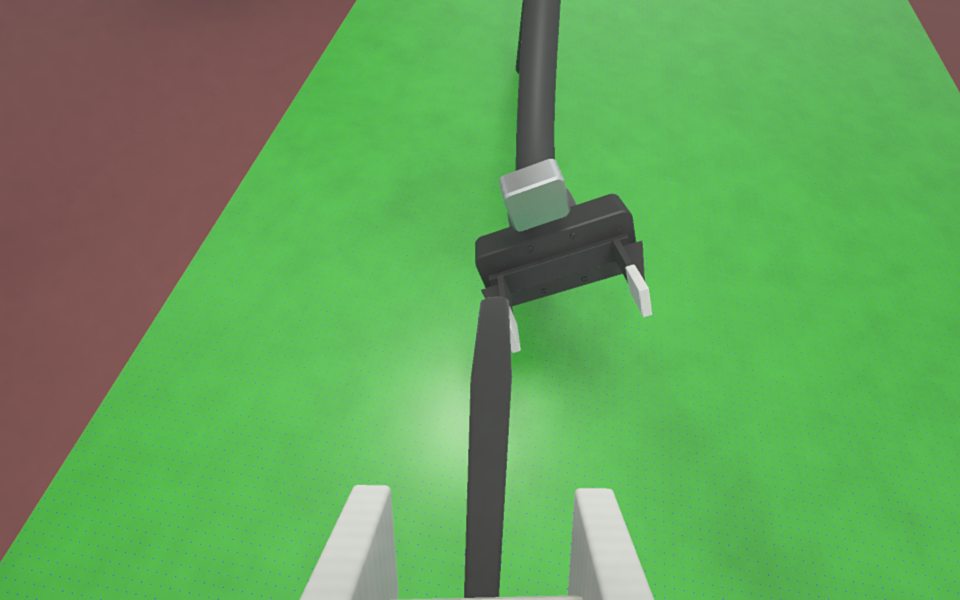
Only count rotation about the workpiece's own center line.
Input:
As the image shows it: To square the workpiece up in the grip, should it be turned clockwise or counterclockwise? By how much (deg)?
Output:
5° clockwise
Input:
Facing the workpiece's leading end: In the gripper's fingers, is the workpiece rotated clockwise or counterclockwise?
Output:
Clockwise
